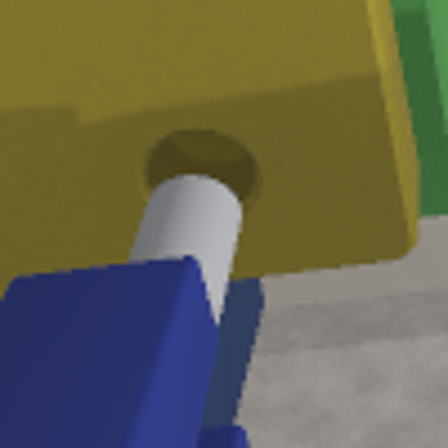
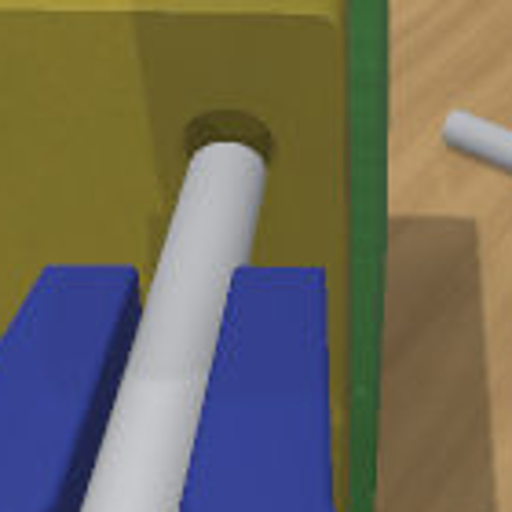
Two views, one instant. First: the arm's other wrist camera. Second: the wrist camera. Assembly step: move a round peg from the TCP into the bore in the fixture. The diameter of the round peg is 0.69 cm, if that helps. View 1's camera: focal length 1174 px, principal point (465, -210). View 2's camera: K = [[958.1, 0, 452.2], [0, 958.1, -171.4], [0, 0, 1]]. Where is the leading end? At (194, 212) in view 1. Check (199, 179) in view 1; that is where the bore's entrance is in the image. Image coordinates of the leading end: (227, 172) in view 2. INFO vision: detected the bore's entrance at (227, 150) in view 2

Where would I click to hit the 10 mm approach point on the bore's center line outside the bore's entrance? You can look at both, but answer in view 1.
(172, 279)

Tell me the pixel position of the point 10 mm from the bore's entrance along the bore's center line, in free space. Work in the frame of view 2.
(205, 232)

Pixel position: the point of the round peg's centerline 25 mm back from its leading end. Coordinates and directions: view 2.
(157, 441)

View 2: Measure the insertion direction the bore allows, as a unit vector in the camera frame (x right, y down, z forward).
[-0.03, -0.37, 0.93]

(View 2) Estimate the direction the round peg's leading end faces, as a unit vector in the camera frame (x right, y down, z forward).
[-0.03, -0.38, 0.92]

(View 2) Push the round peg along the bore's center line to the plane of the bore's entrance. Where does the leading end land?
(233, 149)

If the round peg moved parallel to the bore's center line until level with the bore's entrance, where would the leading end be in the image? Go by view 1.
(201, 185)

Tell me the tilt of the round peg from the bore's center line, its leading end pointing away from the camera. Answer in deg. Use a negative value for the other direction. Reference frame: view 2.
0

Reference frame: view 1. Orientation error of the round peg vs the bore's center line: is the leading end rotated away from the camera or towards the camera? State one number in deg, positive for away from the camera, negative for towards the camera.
0
